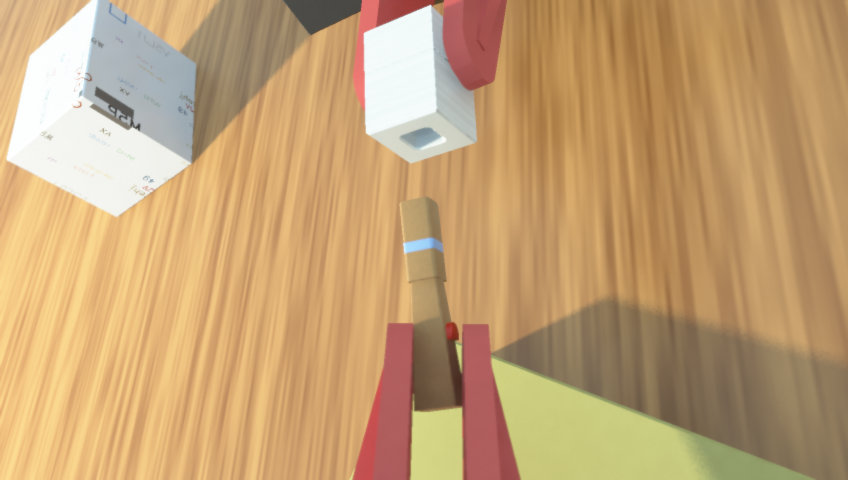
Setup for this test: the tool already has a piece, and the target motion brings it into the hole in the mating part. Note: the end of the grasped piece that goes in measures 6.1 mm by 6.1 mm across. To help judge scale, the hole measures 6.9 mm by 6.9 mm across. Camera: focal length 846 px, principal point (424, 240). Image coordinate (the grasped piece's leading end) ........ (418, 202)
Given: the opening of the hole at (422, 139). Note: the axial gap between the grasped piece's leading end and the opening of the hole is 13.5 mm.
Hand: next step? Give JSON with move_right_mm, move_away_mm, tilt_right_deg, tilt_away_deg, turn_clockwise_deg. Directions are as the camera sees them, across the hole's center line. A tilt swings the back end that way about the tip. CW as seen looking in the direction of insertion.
{"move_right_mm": 1.3, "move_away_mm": -0.7, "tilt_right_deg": -4, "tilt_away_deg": -7, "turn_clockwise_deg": -10}
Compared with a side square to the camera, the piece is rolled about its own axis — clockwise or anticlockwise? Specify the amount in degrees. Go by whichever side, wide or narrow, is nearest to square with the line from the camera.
anticlockwise, 19.6 degrees
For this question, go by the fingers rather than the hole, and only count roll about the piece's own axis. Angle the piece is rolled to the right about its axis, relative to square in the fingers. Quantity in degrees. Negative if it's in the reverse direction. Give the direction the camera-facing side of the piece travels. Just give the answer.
-20.3
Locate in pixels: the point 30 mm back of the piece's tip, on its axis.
(435, 357)
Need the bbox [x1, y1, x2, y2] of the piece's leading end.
[398, 195, 438, 209]
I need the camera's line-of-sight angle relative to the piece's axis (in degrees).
72.5 degrees
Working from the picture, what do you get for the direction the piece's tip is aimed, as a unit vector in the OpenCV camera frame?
[-0.10, -0.96, 0.26]
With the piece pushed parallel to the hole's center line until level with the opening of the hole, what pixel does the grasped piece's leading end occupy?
(416, 141)
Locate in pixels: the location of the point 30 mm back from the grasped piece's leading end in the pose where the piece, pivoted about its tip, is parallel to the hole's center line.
(425, 354)
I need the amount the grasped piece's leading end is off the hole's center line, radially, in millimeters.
1.5 mm
